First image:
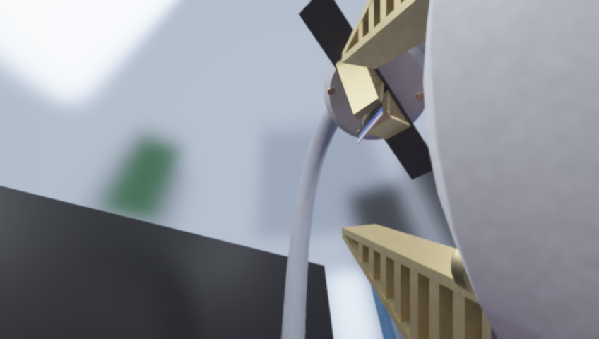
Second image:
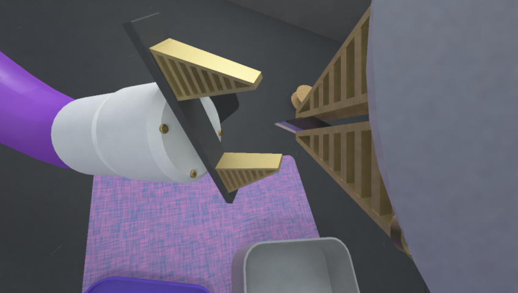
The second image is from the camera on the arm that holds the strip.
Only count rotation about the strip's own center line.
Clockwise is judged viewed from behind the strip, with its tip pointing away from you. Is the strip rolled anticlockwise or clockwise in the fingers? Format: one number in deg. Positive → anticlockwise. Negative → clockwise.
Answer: -20
